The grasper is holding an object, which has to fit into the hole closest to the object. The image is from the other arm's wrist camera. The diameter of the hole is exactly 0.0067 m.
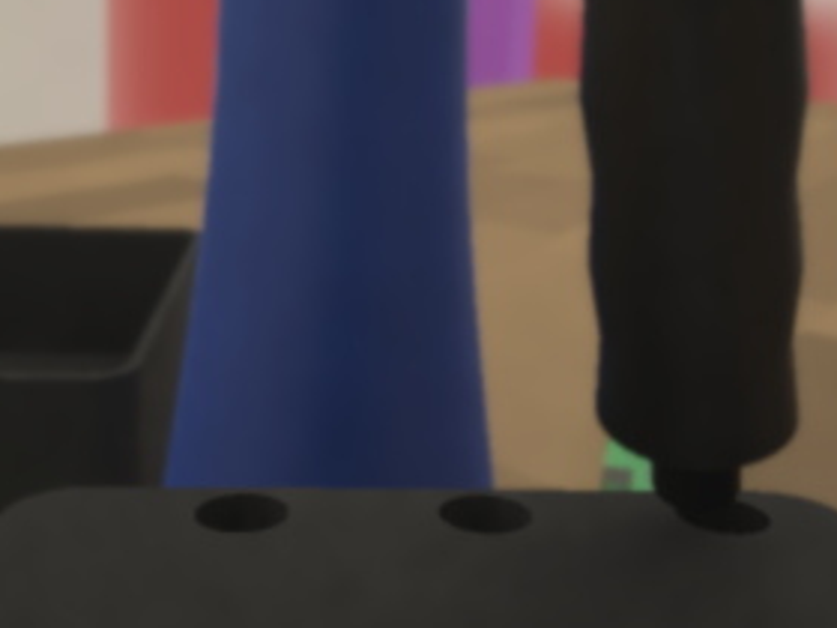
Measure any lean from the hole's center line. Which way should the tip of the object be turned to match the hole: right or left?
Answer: Left
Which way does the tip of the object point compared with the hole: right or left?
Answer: Right
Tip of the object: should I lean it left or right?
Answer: Left.
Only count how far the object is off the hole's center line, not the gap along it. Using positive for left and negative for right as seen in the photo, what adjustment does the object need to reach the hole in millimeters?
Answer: -1.9 mm
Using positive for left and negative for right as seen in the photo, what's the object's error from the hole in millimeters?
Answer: +1.9 mm
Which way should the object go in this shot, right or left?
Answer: It should go right.
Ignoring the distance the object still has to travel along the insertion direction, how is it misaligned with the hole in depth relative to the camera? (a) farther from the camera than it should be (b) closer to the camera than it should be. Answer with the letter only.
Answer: b
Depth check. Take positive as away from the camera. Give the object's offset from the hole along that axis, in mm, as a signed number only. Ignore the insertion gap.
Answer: -2.2
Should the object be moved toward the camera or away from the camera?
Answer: away from the camera
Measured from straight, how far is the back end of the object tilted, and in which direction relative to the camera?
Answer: 19.0°, toward the camera
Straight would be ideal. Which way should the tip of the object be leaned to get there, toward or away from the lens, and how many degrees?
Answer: Toward the lens, 19.0°
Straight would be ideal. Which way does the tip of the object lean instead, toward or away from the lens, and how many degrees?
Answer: Away from the lens, 19.0°
